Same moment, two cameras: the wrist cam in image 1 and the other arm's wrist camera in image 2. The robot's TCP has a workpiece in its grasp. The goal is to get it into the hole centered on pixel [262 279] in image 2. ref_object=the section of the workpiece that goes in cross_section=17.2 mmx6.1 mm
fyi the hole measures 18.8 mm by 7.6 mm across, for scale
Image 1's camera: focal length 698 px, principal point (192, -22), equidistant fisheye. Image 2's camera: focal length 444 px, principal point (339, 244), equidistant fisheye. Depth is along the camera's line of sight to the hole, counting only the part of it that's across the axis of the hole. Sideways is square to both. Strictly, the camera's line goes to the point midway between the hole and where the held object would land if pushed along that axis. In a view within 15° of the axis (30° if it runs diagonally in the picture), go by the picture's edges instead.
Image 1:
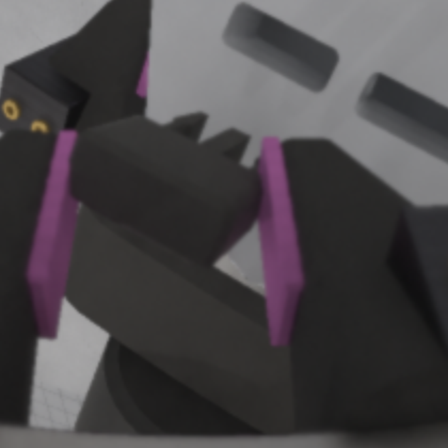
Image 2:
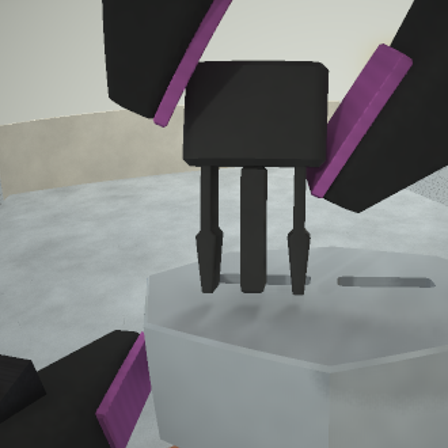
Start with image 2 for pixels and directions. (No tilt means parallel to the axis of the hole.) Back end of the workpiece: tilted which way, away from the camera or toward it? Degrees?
Away from the camera, 1.6°
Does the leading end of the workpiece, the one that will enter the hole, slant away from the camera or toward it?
toward
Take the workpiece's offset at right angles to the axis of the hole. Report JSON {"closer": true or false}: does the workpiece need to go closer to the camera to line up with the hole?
{"closer": false}
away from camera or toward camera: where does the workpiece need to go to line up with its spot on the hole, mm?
away from camera, 17.0 mm
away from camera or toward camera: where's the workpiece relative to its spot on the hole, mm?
toward camera, 17.0 mm
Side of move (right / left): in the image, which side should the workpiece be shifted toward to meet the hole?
Right
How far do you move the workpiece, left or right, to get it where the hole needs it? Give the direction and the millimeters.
1.5 mm right
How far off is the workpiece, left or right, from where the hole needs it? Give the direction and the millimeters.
1.5 mm left
